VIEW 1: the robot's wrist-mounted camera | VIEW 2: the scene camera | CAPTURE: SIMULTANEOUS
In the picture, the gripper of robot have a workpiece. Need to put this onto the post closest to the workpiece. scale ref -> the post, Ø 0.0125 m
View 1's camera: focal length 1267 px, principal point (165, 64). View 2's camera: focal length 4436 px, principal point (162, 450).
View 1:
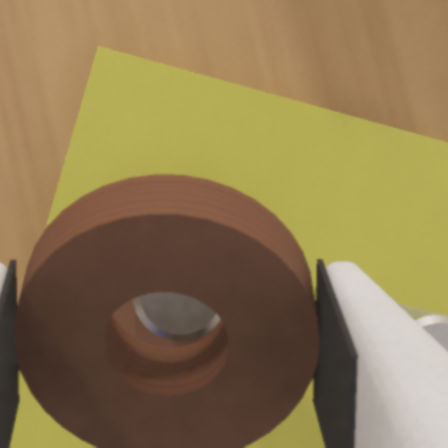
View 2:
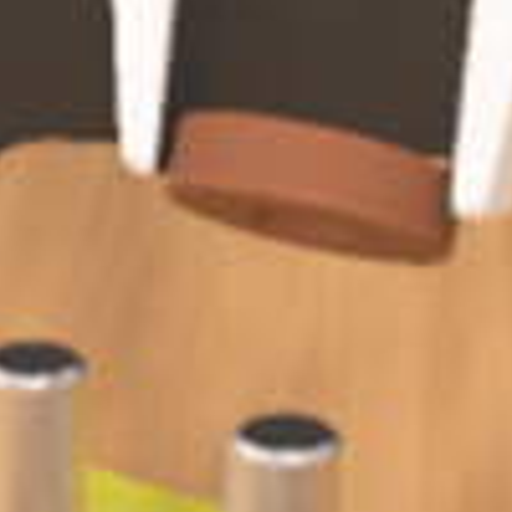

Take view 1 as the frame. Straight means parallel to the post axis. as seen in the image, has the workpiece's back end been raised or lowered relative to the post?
it's been lowered.
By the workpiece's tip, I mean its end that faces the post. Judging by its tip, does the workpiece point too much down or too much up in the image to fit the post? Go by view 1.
up
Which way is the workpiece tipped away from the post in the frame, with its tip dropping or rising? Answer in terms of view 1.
rising
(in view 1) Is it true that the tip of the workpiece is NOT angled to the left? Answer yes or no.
yes
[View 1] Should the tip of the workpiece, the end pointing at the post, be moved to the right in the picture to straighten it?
No
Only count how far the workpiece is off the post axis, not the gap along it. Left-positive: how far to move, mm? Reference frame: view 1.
-1.9 mm
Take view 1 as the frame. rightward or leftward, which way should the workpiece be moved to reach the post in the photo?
rightward
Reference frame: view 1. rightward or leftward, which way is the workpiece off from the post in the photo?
leftward
